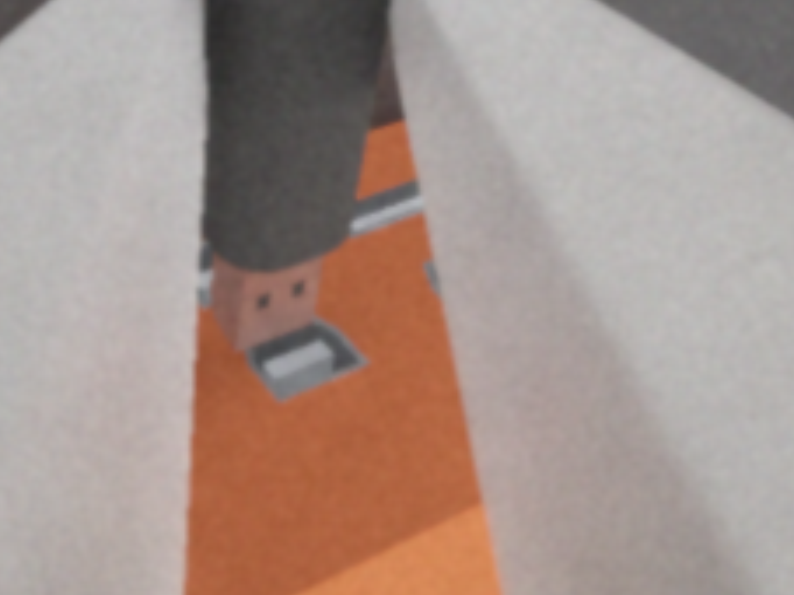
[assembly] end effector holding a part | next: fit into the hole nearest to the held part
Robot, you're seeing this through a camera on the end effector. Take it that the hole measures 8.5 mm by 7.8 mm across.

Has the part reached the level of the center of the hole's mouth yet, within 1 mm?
no
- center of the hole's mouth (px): (298, 352)
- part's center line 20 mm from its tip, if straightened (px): (255, 118)
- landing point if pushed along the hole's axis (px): (254, 358)

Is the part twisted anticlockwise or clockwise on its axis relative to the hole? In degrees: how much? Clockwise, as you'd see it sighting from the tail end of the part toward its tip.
1° clockwise
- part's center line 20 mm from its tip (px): (277, 145)
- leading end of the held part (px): (254, 309)

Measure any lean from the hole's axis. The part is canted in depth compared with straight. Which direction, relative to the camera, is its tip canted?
Away from the camera

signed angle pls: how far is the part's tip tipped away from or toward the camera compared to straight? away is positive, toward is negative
+10°

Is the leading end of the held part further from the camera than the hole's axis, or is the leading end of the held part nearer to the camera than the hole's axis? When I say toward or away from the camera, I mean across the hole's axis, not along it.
nearer

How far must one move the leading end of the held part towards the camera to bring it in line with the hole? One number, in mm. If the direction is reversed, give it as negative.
-1

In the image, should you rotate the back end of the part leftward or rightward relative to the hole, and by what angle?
Leftward, 6°

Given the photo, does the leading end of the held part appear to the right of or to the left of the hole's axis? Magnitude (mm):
4 mm left
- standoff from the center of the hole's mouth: 5 mm
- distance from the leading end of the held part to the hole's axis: 4 mm
